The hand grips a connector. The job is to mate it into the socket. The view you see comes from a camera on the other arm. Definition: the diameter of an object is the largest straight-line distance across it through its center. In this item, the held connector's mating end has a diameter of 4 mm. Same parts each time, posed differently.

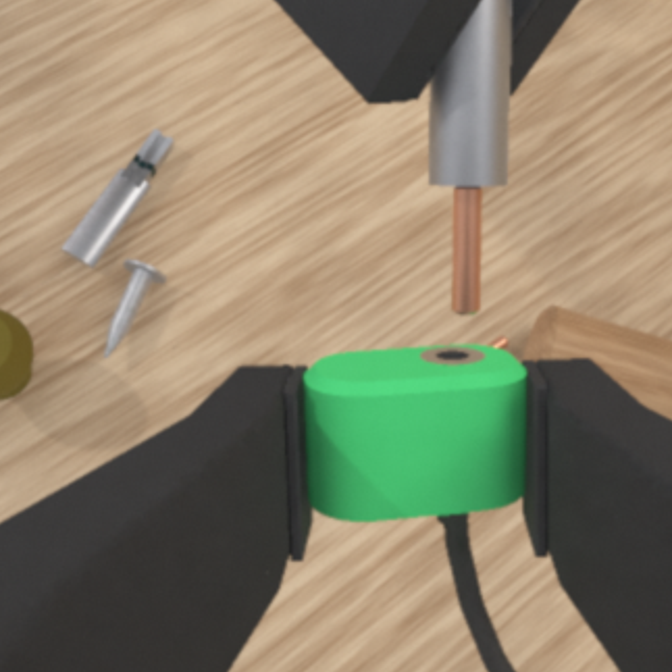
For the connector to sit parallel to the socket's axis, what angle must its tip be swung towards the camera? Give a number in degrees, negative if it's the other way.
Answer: -4

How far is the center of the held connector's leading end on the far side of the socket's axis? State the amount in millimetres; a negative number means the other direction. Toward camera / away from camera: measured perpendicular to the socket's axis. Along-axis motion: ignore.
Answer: -0.9

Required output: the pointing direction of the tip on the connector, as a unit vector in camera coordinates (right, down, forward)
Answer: [-0.01, 0.99, 0.14]

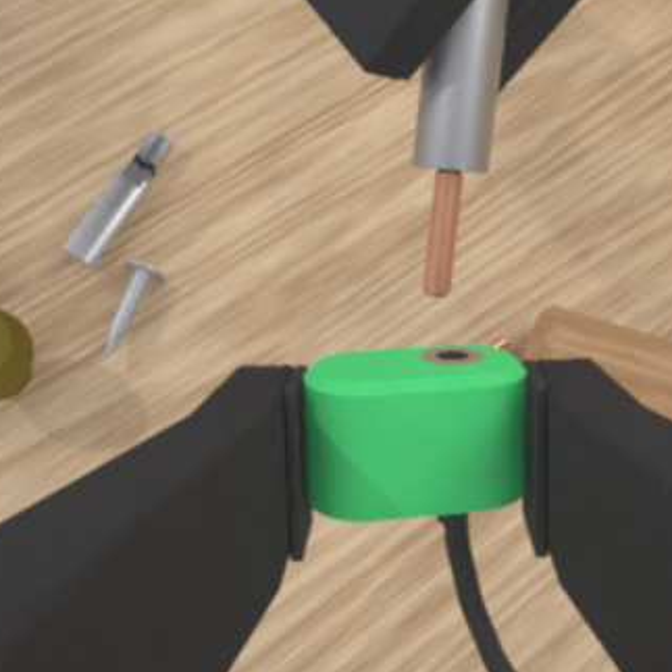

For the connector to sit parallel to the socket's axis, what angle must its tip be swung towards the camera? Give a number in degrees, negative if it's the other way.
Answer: -7

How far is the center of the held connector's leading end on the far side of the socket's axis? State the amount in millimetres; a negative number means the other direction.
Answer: 2.0

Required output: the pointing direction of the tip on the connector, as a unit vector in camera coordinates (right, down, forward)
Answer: [-0.11, 0.99, 0.09]

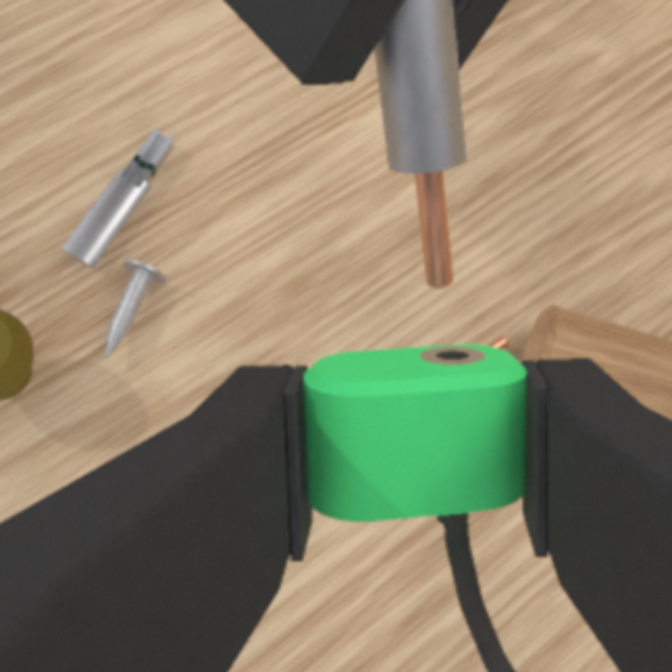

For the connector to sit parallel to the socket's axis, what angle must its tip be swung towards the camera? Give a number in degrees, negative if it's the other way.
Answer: 8

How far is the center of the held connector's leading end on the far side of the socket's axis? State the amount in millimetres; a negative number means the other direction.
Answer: 3.2

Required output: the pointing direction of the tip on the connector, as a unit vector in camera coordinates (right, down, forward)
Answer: [0.11, 0.94, 0.33]

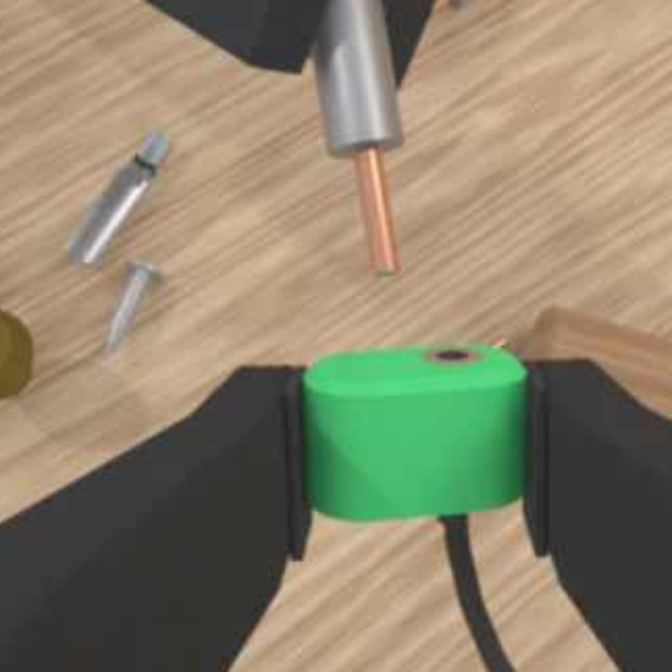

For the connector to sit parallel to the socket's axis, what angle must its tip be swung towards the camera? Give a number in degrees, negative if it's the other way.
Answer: -16

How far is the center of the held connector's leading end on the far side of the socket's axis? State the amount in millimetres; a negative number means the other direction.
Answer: -2.9

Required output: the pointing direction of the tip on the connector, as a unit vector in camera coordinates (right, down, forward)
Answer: [0.16, 0.98, -0.08]
